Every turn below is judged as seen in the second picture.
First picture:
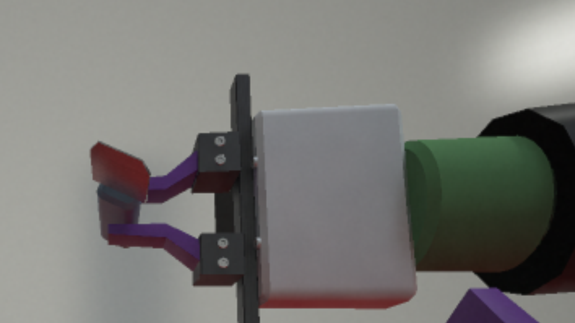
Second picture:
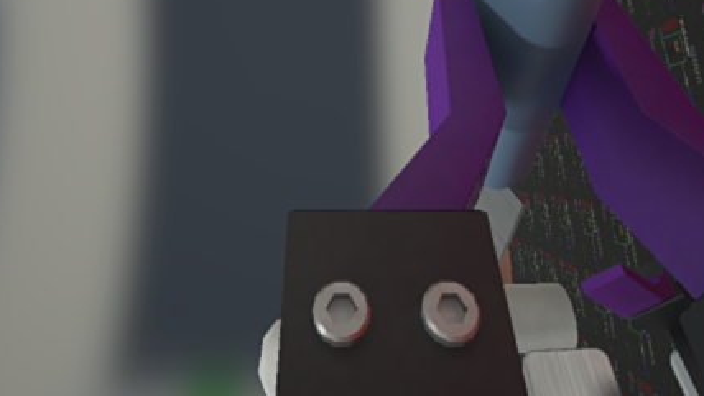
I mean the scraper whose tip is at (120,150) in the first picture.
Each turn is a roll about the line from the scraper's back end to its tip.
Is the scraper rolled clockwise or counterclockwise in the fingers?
counterclockwise

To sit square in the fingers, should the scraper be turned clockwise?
yes
